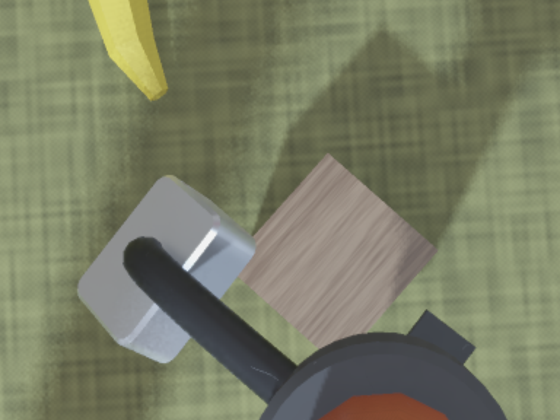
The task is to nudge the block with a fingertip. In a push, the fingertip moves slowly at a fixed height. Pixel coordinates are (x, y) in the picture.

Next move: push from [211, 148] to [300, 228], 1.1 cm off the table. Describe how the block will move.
It slides along with almost no turn.
